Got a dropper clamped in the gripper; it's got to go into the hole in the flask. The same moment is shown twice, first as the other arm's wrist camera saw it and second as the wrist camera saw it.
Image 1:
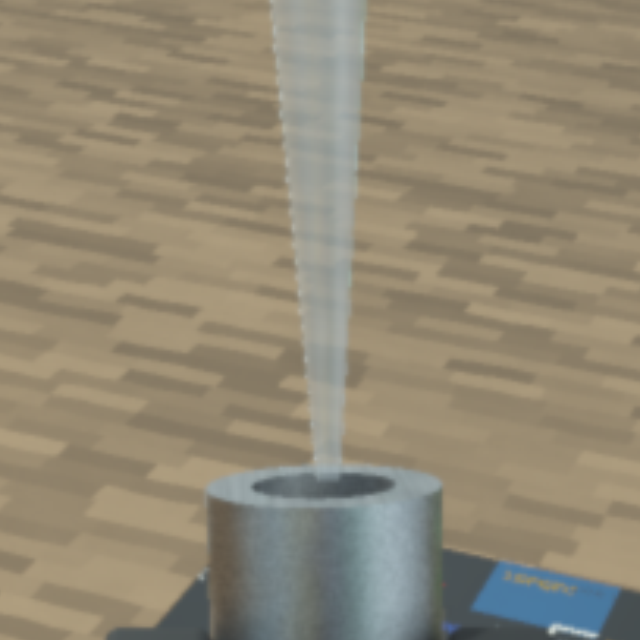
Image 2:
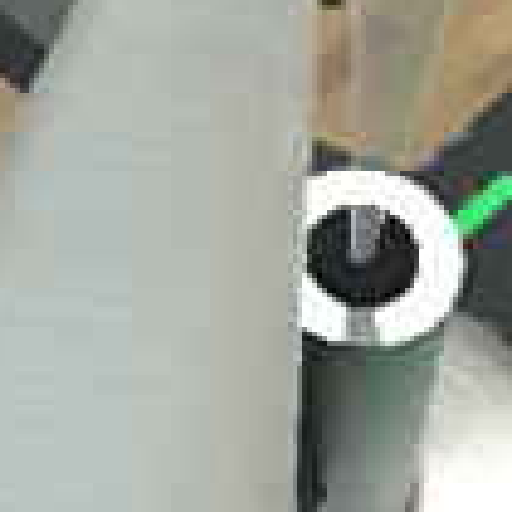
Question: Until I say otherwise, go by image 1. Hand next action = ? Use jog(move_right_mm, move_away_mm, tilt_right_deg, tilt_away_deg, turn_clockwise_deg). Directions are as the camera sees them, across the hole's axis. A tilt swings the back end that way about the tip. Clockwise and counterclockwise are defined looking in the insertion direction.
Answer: jog(-0.3, 0.0, 0, 0, 0)
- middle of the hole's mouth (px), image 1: [323, 485]
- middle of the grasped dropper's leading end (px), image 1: [328, 479]
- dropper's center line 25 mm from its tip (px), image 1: [320, 89]
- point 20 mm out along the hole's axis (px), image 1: [317, 176]
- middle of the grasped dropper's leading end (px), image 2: [360, 255]
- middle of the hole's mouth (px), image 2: [362, 255]
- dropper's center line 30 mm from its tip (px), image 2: [396, 37]
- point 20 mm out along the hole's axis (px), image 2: [385, 117]
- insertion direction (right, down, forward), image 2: [-0.04, 0.68, 0.73]
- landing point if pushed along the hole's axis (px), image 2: [360, 258]
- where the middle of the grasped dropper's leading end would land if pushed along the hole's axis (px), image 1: [328, 485]
